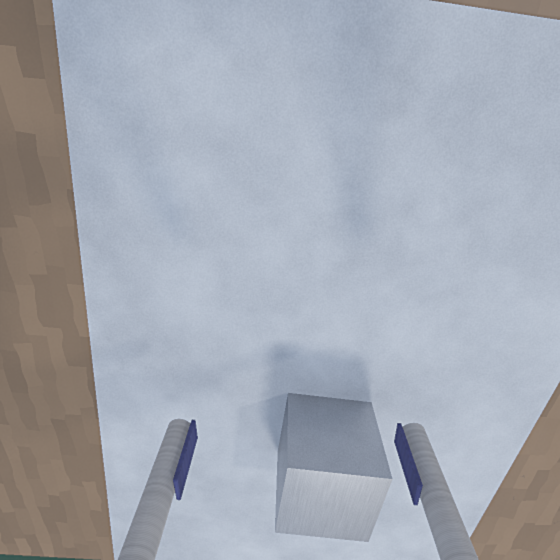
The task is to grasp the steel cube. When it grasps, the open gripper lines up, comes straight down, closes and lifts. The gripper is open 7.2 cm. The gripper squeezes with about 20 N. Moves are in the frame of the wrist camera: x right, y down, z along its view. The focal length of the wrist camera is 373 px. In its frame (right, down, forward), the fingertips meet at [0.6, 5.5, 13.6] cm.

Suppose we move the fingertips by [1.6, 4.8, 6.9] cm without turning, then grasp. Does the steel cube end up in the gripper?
Yes.

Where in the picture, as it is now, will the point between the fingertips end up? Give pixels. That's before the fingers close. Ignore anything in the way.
[318, 467]
